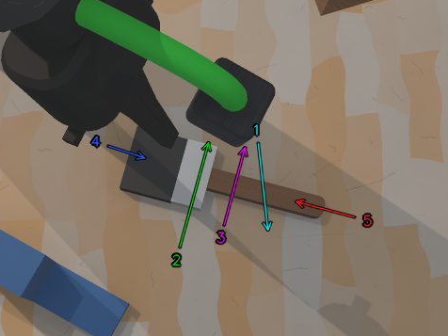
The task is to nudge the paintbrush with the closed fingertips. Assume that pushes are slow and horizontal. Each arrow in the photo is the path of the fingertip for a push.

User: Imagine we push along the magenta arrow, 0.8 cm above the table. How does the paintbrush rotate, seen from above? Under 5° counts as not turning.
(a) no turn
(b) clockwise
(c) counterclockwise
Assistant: c
